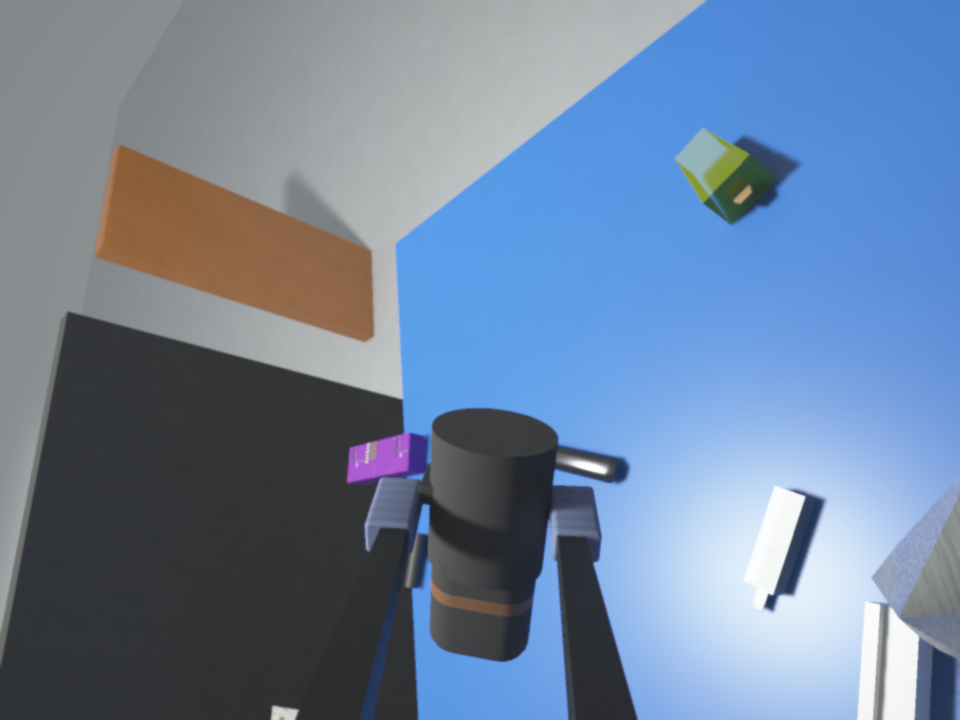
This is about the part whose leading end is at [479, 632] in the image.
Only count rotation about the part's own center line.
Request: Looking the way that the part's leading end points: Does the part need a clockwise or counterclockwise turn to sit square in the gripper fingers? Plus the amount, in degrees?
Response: Counterclockwise, 8°

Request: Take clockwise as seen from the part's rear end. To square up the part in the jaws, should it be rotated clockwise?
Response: No

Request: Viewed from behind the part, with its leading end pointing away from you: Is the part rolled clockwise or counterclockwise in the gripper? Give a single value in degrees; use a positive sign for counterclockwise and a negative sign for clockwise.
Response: -8
